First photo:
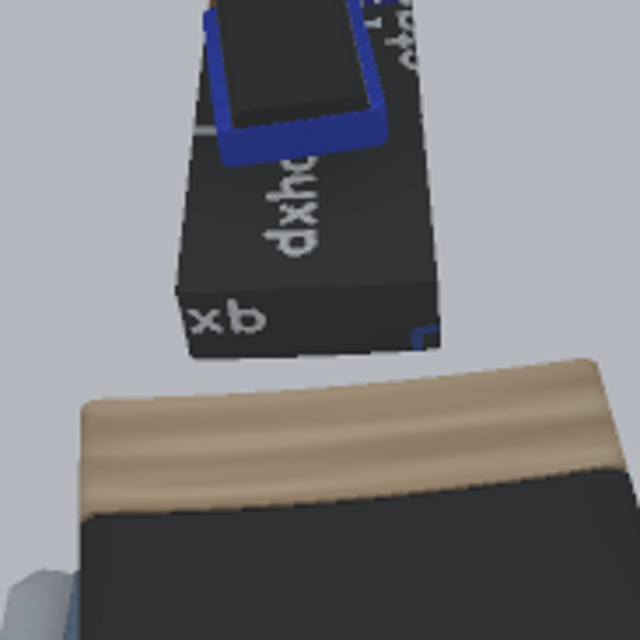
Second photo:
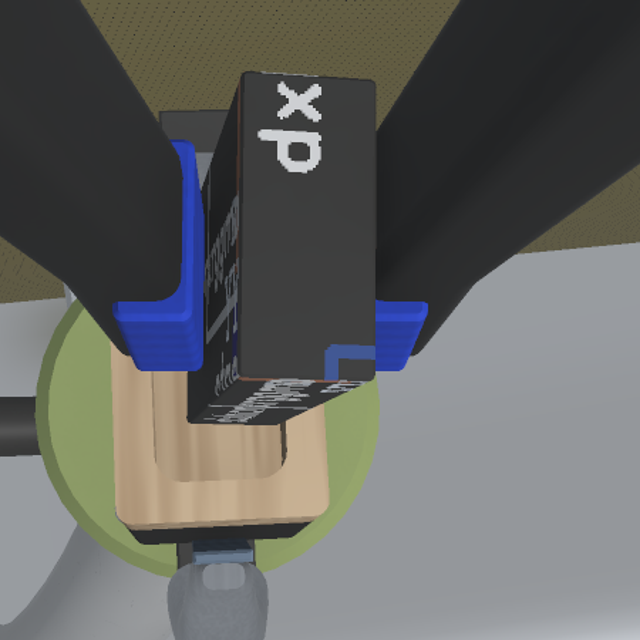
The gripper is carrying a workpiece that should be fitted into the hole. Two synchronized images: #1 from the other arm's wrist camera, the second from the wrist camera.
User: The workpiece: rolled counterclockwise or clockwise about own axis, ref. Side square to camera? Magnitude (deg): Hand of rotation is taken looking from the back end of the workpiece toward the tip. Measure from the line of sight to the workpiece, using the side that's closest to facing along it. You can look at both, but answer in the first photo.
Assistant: 5° clockwise
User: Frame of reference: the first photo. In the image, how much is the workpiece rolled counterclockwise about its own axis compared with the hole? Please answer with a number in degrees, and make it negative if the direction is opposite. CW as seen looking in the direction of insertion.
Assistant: -3
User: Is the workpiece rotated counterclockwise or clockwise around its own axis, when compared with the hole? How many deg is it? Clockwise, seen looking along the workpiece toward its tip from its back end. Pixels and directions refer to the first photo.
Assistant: 3° clockwise
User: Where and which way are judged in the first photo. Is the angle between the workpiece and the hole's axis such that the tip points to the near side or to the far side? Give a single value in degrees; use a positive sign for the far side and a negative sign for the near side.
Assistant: -5
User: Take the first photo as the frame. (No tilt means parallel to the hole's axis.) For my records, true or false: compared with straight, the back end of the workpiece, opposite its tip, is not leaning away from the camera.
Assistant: False
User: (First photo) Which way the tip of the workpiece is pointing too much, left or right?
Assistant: It points too much to the left.
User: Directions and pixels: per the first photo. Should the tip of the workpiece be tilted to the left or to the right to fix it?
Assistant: The tip should be tilted to the right.
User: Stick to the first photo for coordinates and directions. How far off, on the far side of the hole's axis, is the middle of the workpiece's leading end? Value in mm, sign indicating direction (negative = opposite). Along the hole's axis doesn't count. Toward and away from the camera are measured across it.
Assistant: +1.6
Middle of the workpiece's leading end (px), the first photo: (310, 323)
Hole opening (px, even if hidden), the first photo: (344, 468)
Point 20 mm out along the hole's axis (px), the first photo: (319, 275)
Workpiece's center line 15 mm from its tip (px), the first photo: (311, 205)
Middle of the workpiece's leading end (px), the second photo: (234, 322)
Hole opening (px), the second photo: (216, 365)
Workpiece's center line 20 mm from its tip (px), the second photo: (261, 286)
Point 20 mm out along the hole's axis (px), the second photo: (220, 324)
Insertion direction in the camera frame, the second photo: [-0.06, 0.16, 0.99]
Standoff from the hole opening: 15.9 mm
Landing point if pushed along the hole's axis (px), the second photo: (230, 354)
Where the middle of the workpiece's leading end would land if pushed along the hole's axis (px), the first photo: (329, 479)
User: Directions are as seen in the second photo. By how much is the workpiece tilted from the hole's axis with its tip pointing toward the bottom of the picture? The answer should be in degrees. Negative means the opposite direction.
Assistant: -5
